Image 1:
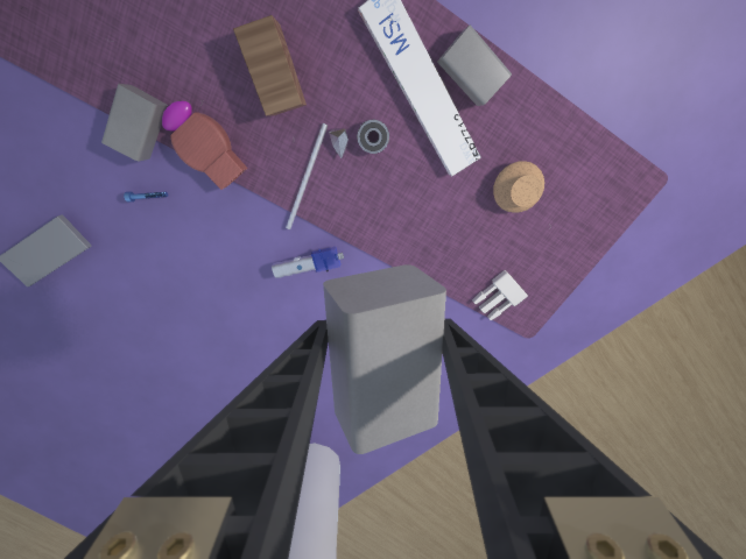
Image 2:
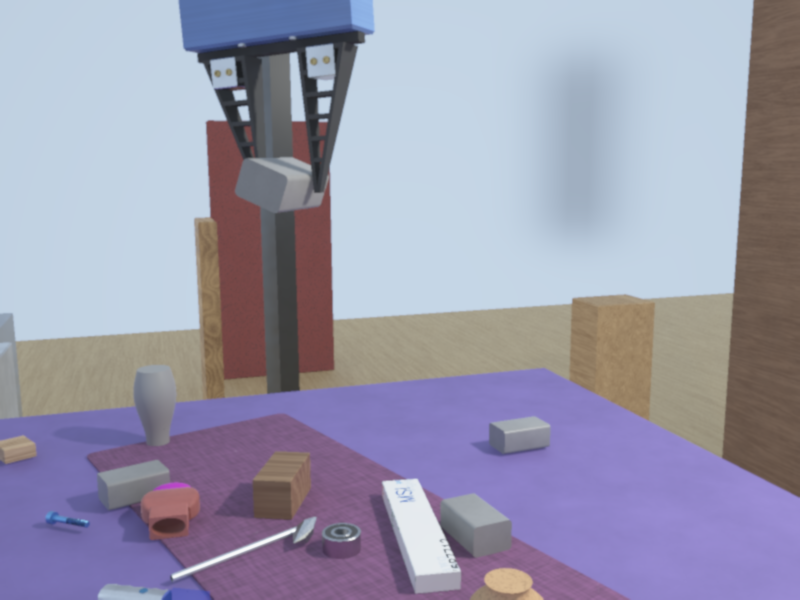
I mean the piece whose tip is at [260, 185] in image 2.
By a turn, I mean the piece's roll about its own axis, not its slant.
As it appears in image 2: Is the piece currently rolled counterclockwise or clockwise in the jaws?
clockwise
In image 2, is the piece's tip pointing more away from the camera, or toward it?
toward
